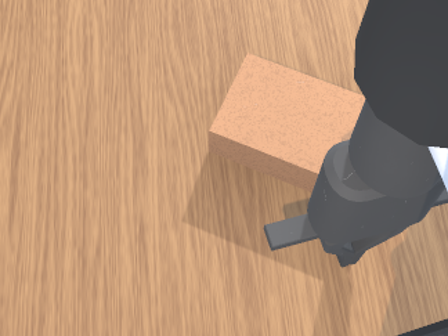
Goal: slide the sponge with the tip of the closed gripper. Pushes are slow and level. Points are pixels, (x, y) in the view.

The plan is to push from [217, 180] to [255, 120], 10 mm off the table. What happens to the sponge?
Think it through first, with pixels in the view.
In the view, it goes mostly up.
The center of mass is at [298, 128].
The push's line passes left of the center of mass.
Pushing up, left of the center of mass, turns it clockwise.
Answer: It slides, and turns clockwise by about 30° (seen from above).
